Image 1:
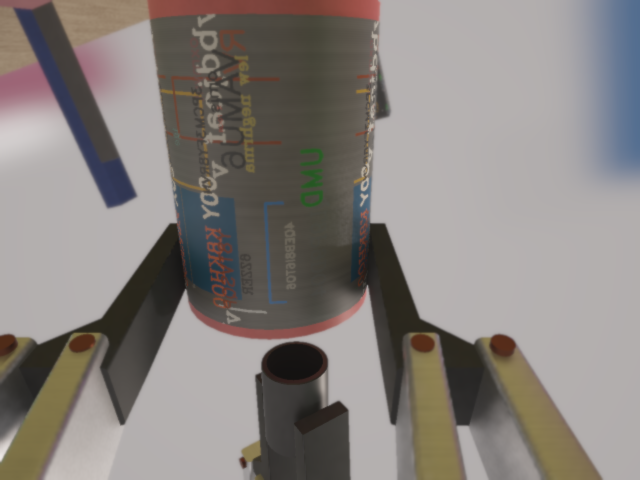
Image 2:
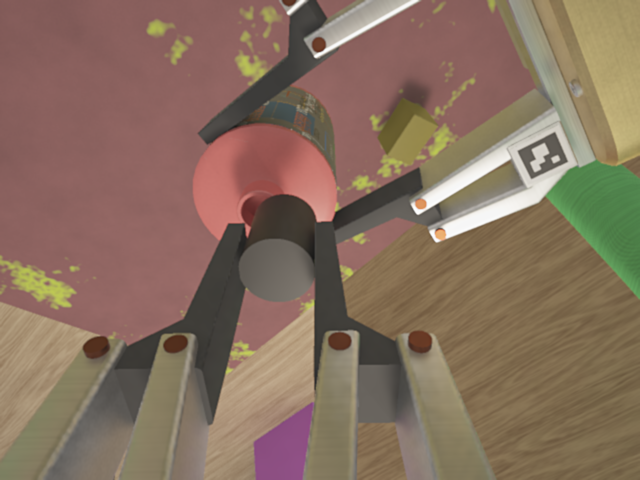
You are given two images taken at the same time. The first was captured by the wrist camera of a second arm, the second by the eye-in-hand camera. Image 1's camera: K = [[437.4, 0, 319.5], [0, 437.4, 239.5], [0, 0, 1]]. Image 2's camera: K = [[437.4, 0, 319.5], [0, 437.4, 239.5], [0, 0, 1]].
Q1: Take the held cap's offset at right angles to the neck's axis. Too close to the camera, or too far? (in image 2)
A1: Too close.
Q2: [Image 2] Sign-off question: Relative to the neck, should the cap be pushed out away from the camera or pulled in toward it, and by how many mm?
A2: Out away from the camera, 3.1 mm
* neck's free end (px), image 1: [280, 323]
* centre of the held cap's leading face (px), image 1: [294, 360]
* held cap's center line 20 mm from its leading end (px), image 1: [296, 410]
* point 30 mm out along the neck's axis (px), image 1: [283, 397]
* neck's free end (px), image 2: [260, 213]
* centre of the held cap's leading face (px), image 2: [285, 222]
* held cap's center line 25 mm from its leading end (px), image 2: [278, 263]
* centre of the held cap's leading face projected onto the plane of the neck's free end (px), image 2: [287, 211]
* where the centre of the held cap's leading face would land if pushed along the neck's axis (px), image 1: [294, 338]
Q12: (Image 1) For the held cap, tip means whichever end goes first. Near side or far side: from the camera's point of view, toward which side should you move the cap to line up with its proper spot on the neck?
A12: Far side
